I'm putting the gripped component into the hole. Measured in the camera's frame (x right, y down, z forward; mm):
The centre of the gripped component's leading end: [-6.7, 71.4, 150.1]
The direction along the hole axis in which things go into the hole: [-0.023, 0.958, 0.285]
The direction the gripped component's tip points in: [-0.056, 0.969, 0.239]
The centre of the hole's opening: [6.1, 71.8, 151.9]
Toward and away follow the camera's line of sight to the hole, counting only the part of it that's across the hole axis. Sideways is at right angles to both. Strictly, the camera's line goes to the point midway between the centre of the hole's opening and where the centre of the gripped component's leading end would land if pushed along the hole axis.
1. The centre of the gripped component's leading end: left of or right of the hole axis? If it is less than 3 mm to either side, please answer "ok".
left

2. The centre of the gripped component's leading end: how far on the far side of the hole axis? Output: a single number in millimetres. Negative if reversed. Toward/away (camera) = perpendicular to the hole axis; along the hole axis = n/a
-2

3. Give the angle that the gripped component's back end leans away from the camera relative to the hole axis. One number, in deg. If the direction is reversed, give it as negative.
3

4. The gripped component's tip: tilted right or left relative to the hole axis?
left
